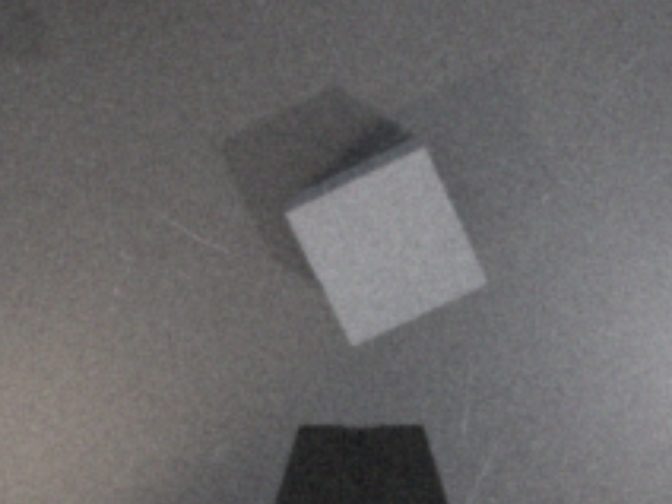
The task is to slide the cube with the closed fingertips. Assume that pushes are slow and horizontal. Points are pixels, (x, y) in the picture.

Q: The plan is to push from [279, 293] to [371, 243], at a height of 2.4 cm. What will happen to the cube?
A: It slides along with almost no turn.
